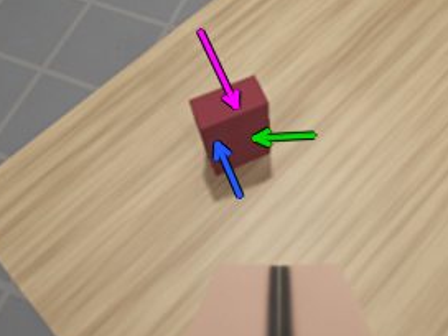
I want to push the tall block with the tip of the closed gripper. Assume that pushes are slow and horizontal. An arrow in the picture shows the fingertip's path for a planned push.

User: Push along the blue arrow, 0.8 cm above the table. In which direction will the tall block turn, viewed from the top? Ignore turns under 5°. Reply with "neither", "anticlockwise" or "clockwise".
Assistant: clockwise
